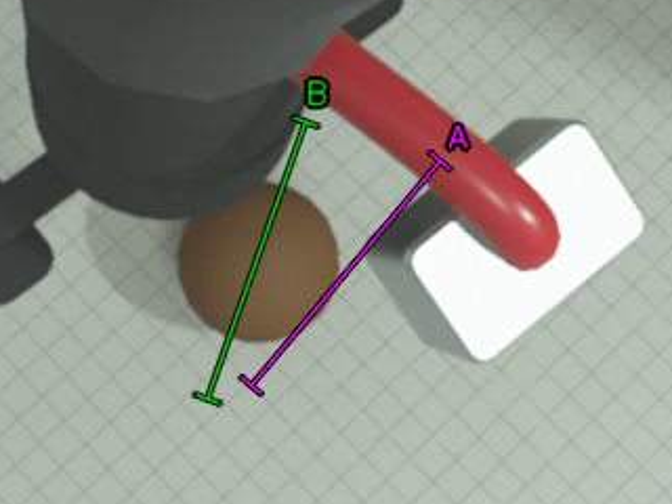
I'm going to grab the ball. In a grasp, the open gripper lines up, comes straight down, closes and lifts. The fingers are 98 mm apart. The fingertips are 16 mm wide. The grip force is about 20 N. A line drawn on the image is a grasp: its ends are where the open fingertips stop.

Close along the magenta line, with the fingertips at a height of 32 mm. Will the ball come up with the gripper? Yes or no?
No
